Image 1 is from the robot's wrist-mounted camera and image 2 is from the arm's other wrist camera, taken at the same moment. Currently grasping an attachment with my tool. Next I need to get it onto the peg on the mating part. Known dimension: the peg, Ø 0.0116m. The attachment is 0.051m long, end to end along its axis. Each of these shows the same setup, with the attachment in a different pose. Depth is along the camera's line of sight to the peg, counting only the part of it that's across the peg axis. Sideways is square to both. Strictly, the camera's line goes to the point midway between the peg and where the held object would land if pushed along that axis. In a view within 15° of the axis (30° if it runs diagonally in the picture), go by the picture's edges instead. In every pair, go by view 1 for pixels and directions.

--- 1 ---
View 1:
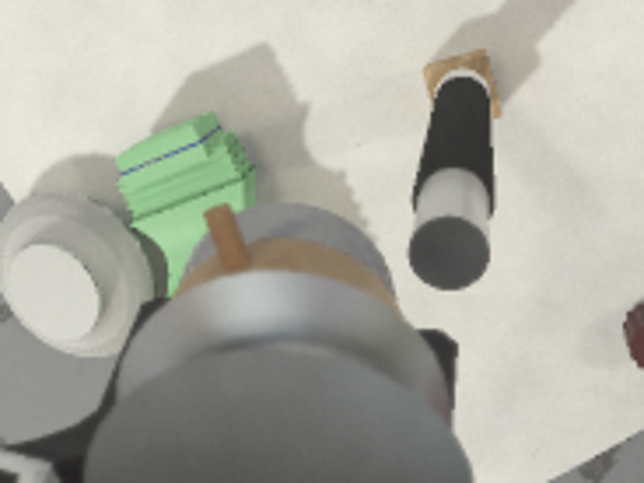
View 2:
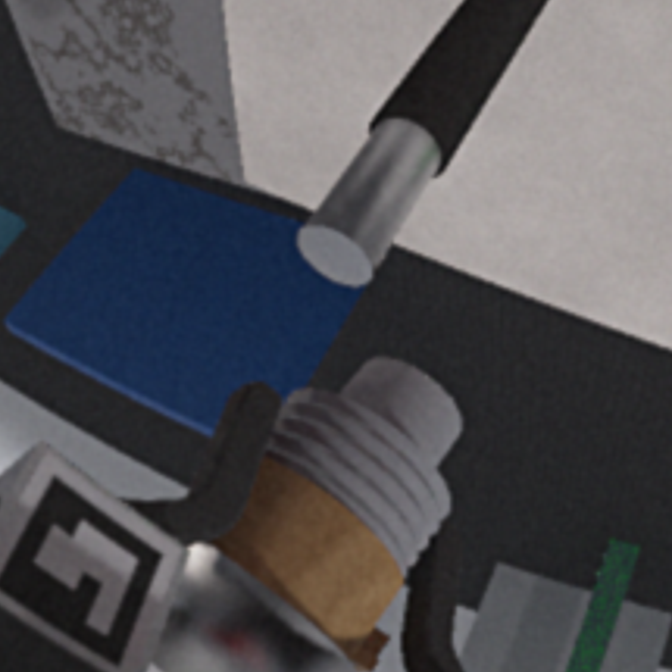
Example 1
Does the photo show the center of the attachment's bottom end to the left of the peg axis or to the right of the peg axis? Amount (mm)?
left, 20.4 mm
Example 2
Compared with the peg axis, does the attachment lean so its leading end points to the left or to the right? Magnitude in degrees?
left, 10°
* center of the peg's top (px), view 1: (448, 254)
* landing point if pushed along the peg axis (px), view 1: (302, 239)

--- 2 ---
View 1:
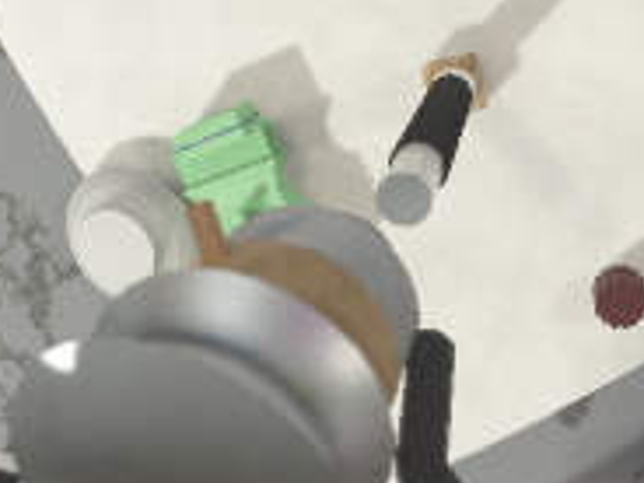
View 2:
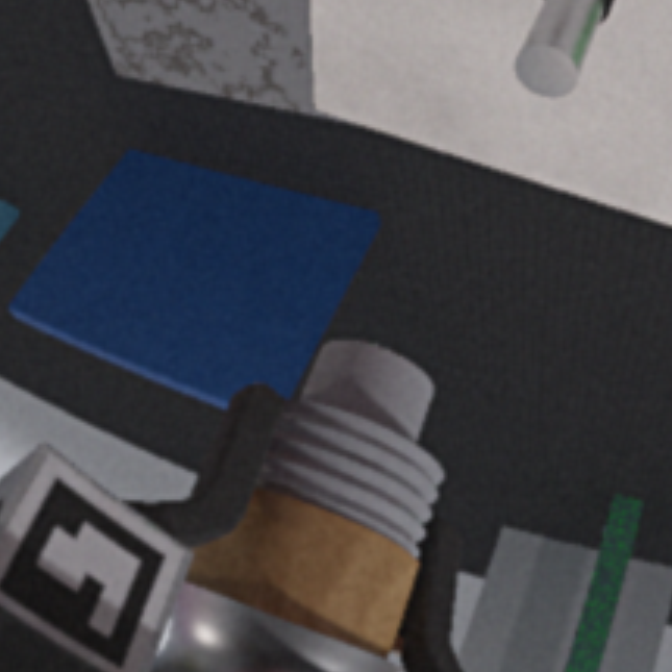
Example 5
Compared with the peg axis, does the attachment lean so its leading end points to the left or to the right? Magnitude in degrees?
right, 3°
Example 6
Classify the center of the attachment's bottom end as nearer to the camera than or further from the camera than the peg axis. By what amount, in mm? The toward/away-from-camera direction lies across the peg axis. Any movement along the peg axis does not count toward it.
nearer, 9.9 mm
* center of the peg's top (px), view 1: (403, 199)
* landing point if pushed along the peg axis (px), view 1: (404, 148)

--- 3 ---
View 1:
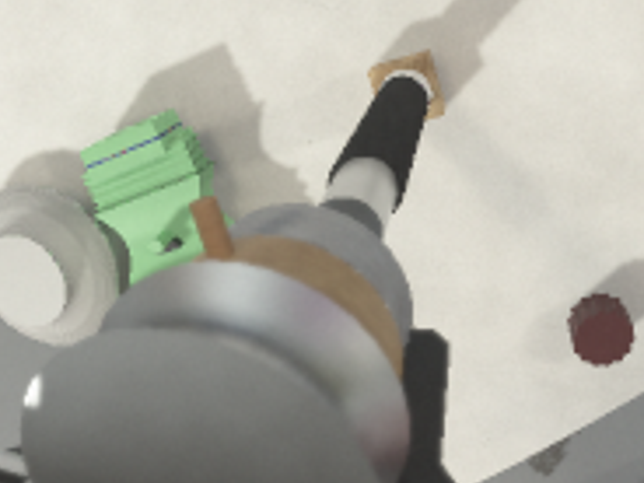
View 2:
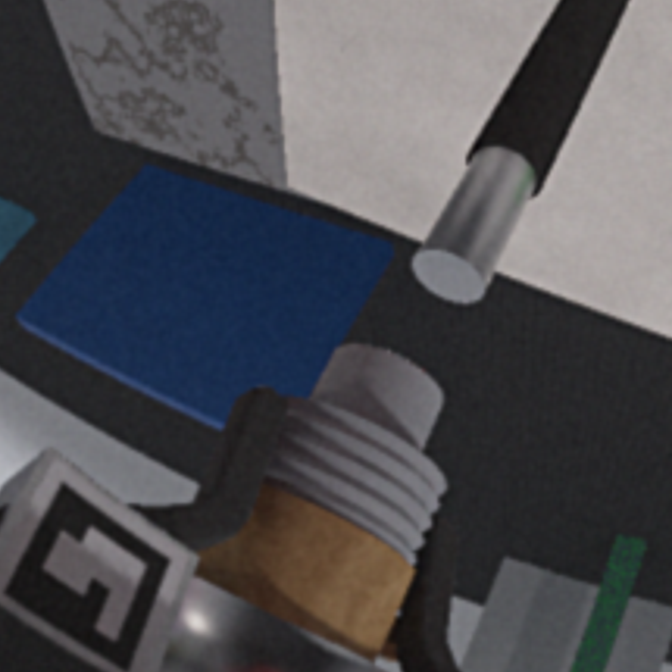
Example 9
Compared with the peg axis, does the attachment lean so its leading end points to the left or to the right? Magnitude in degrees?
right, 3°
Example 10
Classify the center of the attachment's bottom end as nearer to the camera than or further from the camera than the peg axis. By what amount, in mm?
nearer, 1.5 mm
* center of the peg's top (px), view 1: (346, 232)
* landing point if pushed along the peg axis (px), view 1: (346, 222)

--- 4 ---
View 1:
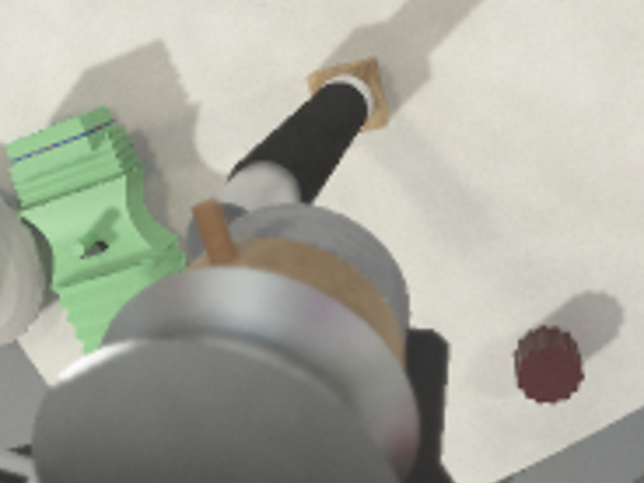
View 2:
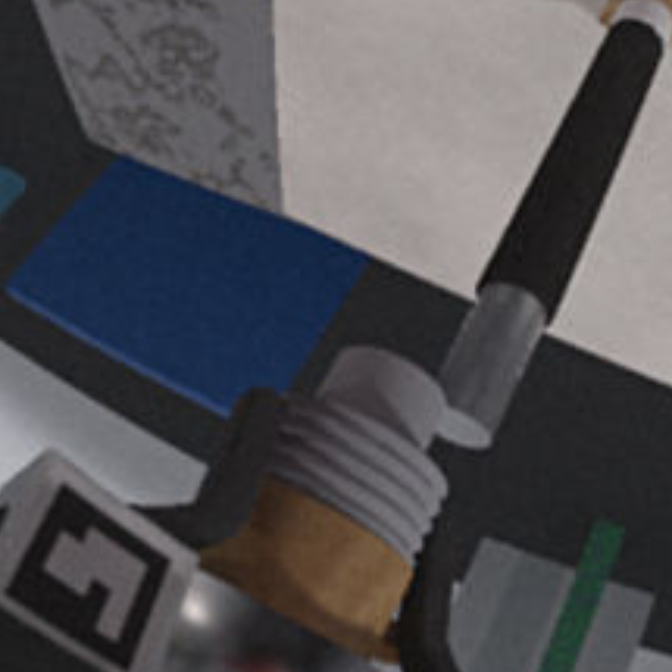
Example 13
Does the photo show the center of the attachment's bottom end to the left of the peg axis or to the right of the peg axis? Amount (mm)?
right, 13.1 mm
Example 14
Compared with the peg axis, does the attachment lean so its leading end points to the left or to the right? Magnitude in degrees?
0°
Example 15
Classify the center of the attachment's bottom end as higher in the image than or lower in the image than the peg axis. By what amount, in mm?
lower, 2.3 mm
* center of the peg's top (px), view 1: (226, 242)
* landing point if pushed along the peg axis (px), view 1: (321, 262)

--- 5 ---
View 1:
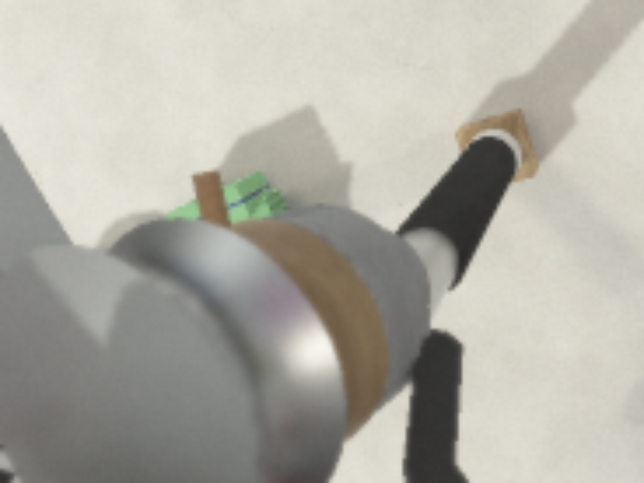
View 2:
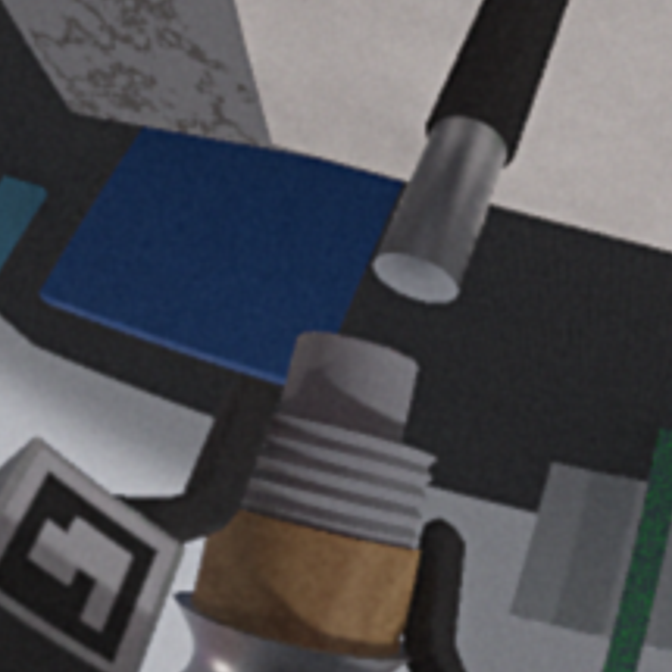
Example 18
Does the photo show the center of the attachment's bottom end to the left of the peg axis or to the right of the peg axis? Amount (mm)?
right, 0.4 mm
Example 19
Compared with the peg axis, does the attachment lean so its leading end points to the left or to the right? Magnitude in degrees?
right, 11°
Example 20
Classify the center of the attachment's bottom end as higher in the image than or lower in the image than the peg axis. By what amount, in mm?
higher, 7.8 mm
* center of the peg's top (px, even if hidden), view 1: (391, 311)
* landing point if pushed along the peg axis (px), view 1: (392, 261)

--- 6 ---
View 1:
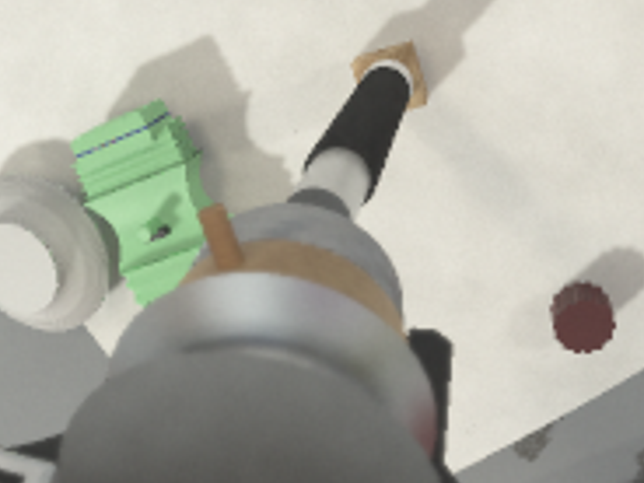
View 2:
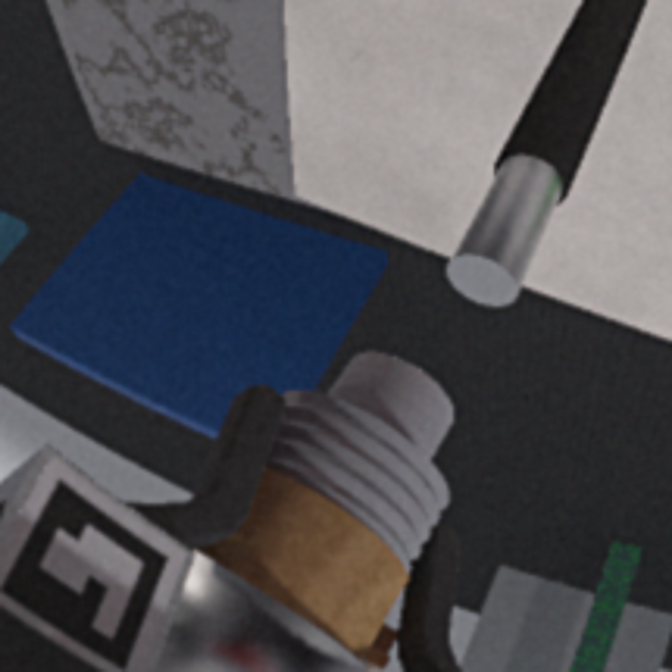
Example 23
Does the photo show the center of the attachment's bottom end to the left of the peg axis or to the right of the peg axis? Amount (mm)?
right, 1.2 mm
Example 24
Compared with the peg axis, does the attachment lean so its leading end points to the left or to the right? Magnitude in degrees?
left, 5°
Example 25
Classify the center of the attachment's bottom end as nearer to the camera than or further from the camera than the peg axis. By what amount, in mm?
nearer, 3.3 mm
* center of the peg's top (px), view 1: (316, 221)
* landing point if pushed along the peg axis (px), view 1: (331, 208)
